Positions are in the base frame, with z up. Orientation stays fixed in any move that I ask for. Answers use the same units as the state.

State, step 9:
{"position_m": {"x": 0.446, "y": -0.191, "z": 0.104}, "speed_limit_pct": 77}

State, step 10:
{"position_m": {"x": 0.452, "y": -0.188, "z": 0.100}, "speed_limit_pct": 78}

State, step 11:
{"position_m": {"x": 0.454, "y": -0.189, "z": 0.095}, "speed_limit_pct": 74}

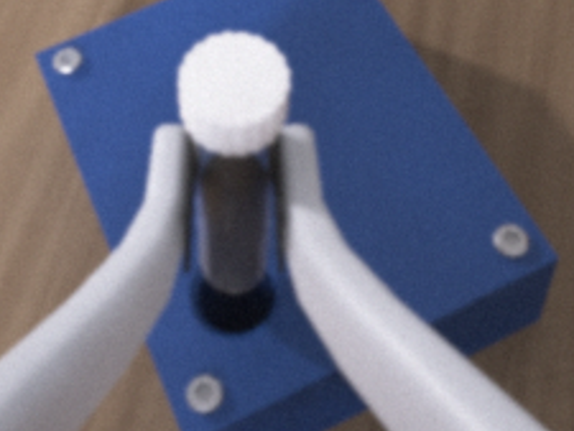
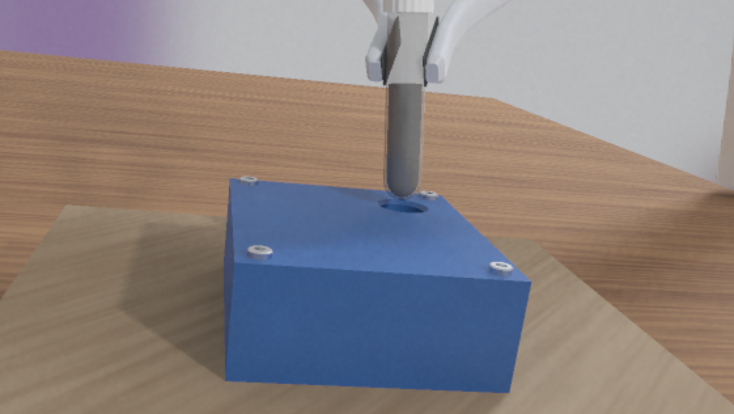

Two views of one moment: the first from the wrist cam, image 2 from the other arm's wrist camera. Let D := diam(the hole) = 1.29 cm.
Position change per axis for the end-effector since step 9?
{"x": 0.008, "y": 0.002, "z": -0.009}
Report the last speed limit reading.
74%
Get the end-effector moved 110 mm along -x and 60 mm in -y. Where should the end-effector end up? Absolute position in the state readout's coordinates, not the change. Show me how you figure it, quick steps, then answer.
Now at {"x": 0.454, "y": -0.189, "z": 0.095}
Move by {"x": -0.110, "y": -0.060, "z": 0.000}
x: 0.454 - 0.110 = 0.344
y: -0.189 - 0.060 = -0.249
z: 0.095 + 0.000 = 0.095
=> {"x": 0.344, "y": -0.249, "z": 0.095}
